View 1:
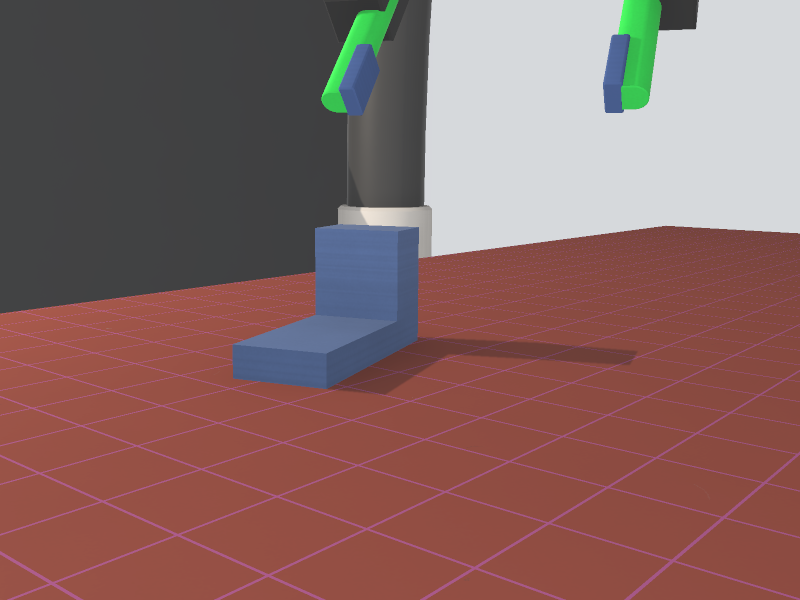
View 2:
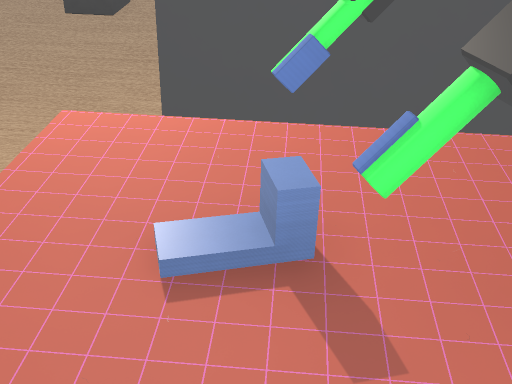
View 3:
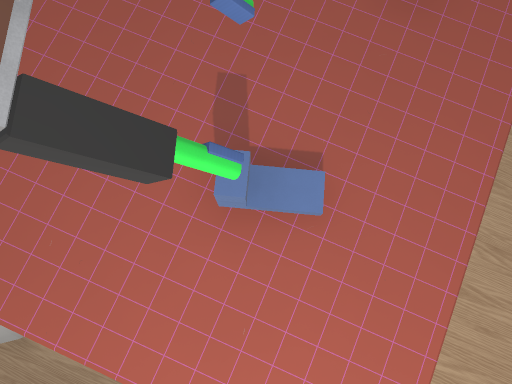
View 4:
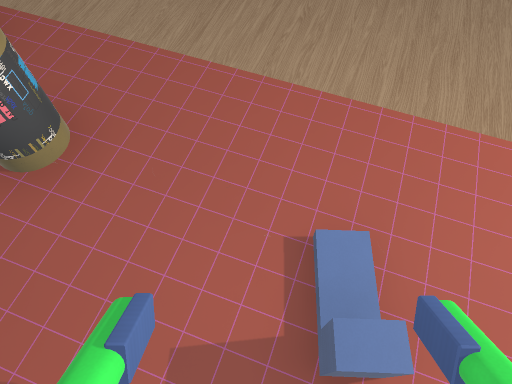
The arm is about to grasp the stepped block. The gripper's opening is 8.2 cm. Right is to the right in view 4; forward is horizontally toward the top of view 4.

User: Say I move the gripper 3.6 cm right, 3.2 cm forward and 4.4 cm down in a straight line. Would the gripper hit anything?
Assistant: No
